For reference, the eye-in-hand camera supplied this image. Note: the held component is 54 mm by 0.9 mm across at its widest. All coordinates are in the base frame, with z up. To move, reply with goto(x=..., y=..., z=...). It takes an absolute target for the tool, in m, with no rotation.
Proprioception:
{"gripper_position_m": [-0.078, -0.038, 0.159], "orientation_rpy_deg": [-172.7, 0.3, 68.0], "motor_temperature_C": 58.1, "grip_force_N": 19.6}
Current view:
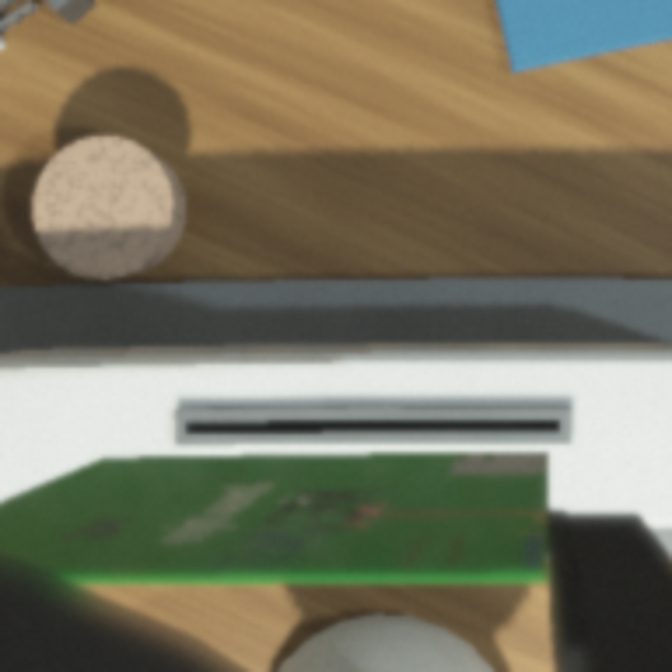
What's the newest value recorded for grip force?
19.6 N
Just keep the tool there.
goto(x=-0.078, y=-0.038, z=0.159)
